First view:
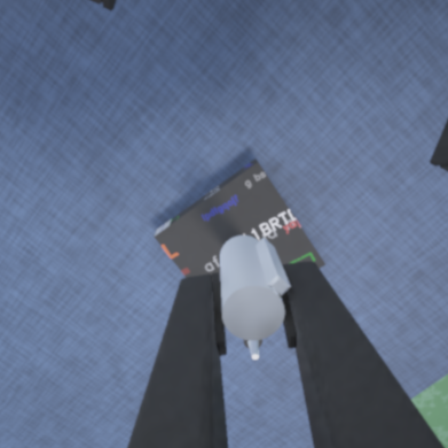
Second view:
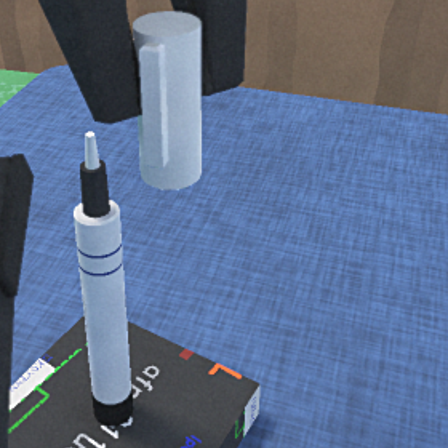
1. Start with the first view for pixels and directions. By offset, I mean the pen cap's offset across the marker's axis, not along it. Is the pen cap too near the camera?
Yes

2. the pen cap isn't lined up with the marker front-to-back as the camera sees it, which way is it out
forward, toward the camera
